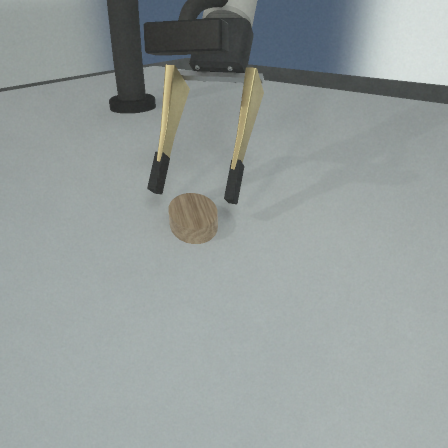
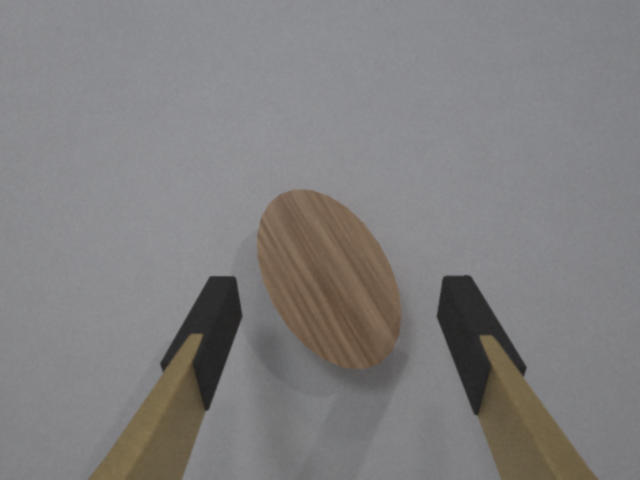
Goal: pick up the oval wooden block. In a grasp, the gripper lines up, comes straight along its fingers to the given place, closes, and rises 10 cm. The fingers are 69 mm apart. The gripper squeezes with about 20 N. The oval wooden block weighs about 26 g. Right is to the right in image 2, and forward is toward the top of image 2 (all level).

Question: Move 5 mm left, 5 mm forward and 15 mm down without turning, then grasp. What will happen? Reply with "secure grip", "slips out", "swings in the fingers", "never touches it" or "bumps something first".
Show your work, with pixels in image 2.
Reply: Open fingertips: (239, 287) and (415, 287)
Their height above the table: 10 mm
Way in: clear.
The fingers overlap it by 15 mm from their tips.
Width at the pads: 51 mm
Once gripped, the pads press on it about 5° from head-on.
Weight: about 26 g
Center of mass: (327, 276)
The pads can hold that.
Answer: secure grip

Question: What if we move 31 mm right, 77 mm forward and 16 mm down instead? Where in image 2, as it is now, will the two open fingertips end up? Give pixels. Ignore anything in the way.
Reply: (327, 122) and (487, 118)
